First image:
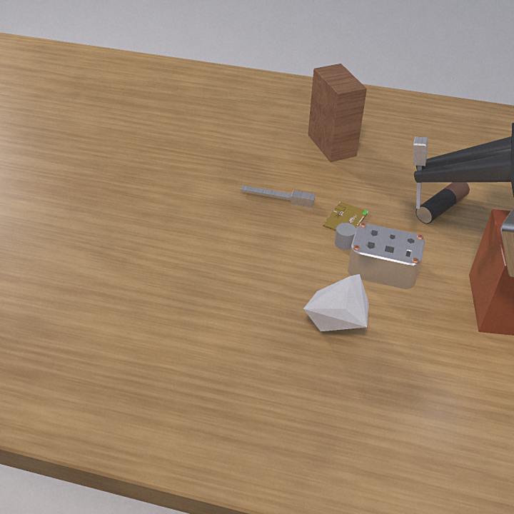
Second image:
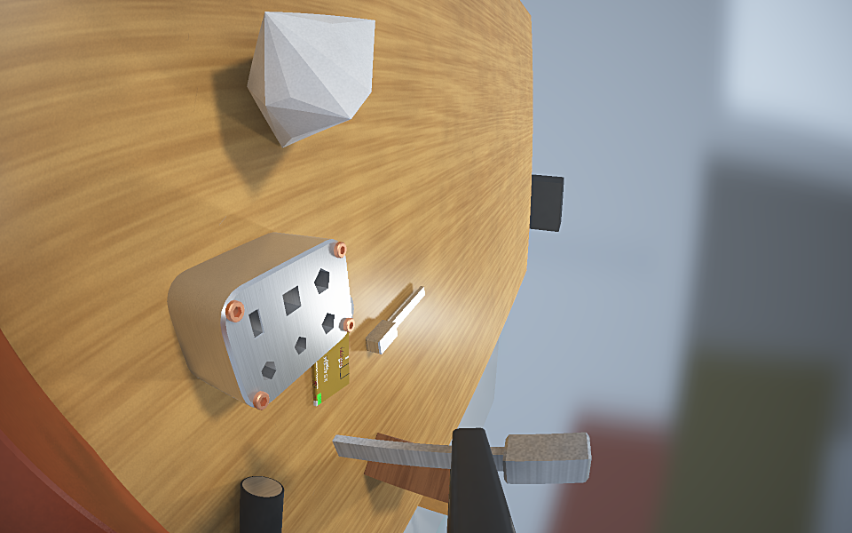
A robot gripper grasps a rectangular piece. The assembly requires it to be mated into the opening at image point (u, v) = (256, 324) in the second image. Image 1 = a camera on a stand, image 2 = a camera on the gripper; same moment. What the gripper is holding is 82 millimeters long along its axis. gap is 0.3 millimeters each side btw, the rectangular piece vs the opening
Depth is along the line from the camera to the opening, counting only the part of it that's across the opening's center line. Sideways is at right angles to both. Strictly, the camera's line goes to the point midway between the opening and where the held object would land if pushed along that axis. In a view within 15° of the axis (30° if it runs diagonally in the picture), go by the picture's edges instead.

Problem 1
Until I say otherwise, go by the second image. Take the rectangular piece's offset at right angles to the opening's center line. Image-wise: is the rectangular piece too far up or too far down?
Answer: Too far down
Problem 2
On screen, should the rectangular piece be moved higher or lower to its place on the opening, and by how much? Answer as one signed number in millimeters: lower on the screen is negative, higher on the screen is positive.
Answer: +28.0 mm
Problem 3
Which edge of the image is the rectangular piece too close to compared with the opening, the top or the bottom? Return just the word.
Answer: bottom
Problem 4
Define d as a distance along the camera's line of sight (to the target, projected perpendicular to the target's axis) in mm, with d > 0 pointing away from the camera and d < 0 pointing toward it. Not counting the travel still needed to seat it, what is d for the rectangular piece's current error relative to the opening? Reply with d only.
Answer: 33.1
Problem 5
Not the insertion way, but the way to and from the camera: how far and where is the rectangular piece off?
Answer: 33.1 mm too far from the camera
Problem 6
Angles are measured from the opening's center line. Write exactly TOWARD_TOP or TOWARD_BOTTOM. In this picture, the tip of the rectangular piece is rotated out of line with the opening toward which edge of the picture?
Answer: TOWARD_BOTTOM
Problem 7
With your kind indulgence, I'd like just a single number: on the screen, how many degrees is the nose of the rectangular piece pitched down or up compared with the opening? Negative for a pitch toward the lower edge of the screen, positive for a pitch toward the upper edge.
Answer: -12°
